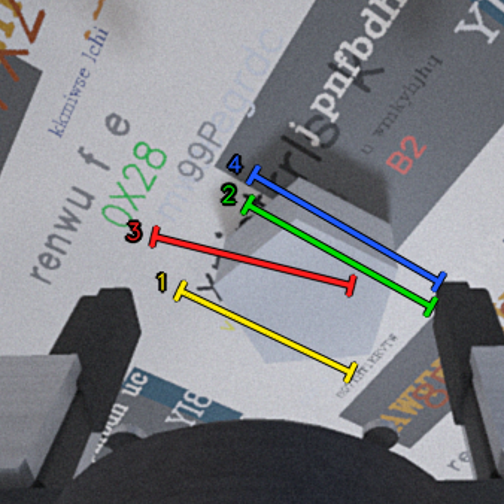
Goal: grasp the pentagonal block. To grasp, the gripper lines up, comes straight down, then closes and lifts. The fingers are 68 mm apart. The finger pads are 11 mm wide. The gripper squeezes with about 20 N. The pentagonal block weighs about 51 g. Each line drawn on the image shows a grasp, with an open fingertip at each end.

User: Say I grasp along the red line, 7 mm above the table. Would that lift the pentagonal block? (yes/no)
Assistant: no
